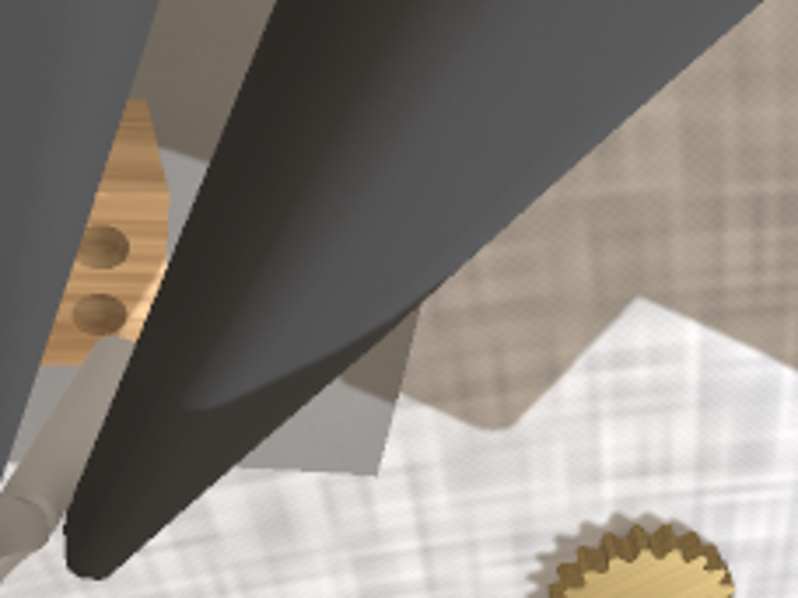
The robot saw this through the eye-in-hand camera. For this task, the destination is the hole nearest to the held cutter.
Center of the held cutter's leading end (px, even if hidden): (122, 356)
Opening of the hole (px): (100, 247)
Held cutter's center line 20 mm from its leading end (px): (73, 436)
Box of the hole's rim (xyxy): [71, 225, 129, 269]
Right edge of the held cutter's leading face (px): (144, 359)
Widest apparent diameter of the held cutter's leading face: 47 px
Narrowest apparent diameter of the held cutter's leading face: 33 px
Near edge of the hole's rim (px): (97, 225)
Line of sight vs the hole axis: 36°
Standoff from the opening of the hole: 22.4 mm
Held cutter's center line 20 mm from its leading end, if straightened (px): (135, 451)
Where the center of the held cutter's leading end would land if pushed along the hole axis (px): (108, 265)

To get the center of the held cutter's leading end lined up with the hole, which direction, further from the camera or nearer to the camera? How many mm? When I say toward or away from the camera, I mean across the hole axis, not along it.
3.6 mm nearer

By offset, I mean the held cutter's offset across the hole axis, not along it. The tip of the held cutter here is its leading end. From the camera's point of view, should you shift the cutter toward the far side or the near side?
The near side
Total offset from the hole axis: 3.7 mm
